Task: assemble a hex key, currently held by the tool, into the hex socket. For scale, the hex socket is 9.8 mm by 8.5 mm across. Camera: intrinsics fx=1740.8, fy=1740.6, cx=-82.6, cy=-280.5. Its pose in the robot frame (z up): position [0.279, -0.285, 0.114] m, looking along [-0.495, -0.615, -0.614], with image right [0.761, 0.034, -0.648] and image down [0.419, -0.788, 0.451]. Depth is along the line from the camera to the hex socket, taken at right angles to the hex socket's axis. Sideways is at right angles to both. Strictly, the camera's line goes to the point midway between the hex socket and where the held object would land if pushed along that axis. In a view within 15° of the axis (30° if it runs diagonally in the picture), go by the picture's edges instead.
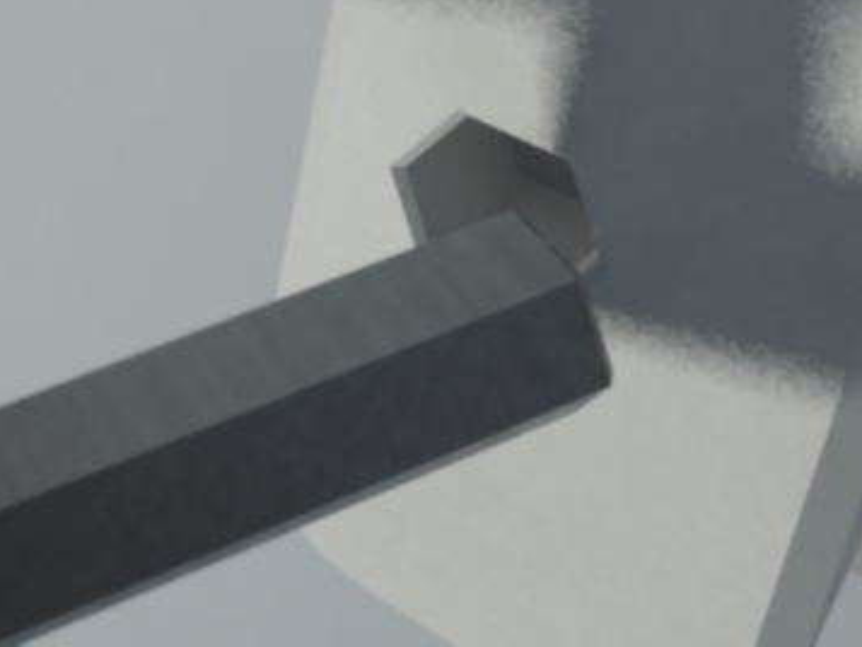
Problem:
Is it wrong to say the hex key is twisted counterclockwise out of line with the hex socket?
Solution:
No

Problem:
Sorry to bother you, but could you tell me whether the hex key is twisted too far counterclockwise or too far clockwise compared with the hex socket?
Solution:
Counterclockwise

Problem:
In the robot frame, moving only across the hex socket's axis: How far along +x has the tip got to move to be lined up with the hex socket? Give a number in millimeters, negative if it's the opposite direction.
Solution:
-4.5

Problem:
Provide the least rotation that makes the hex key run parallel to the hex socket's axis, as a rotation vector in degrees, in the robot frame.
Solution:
[-19, 27, -8]

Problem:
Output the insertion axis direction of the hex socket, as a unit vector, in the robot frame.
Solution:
[0.04, -0.25, -0.97]

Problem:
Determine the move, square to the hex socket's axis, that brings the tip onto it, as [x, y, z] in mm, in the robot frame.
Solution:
[-4.5, -0.9, 0.1]

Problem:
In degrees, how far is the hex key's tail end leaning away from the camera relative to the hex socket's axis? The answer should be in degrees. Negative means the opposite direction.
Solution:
+26

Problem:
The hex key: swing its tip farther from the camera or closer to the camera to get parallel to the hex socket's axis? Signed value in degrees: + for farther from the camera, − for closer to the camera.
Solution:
+26

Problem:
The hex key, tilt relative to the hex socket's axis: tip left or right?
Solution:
Right

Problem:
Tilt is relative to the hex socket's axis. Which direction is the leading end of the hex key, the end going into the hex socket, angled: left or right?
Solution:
right

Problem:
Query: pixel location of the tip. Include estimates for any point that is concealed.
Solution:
(553,306)

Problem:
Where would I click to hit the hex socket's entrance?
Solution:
(495,217)

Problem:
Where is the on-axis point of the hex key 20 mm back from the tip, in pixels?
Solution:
(137,473)

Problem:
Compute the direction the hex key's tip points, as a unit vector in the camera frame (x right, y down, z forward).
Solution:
[0.94, -0.27, 0.22]

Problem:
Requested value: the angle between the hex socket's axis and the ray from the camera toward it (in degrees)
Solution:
36°

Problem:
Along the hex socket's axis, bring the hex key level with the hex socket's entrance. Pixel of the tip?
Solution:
(592,259)

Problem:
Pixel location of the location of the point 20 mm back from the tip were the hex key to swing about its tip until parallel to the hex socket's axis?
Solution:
(336,571)
